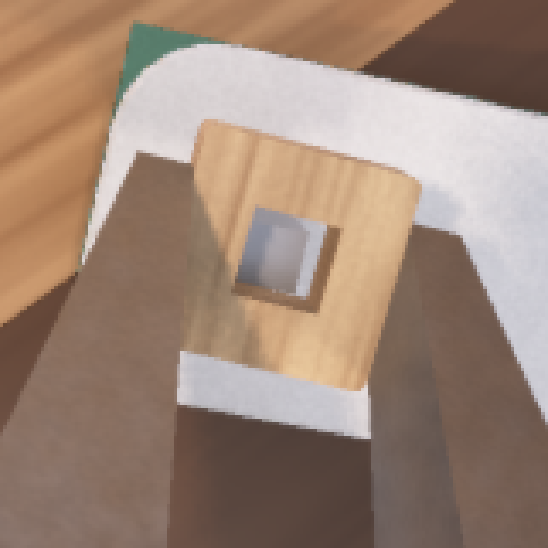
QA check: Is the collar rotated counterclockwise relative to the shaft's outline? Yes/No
No

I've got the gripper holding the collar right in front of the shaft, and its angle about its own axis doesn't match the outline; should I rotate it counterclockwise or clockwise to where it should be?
Rotate it 2.6° counterclockwise.

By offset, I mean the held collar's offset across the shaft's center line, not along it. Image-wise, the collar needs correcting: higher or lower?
Lower
